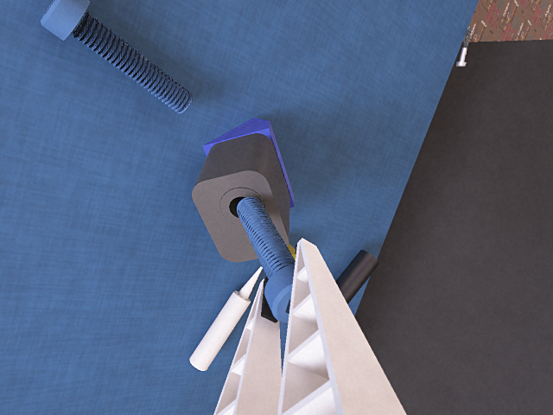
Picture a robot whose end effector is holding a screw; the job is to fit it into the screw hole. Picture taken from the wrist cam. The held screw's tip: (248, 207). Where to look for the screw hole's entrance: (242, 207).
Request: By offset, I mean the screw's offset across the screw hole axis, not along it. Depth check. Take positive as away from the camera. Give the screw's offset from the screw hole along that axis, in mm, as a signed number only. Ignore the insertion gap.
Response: -3.3
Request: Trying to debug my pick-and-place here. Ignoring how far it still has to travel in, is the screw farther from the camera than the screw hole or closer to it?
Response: Closer
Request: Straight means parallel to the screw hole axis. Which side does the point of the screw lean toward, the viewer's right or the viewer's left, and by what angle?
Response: The viewer's left, 20°
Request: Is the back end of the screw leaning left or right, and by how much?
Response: Right, 20°
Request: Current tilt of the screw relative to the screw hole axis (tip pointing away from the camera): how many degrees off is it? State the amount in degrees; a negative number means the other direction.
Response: +7
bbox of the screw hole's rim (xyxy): [229, 196, 255, 218]
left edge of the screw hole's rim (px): (229, 205)
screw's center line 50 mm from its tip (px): (274, 256)
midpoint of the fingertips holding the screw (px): (287, 264)
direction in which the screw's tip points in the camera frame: [-0.32, -0.50, 0.81]
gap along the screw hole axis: 2.8 mm
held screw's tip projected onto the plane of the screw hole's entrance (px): (249, 204)
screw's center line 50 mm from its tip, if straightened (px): (238, 263)
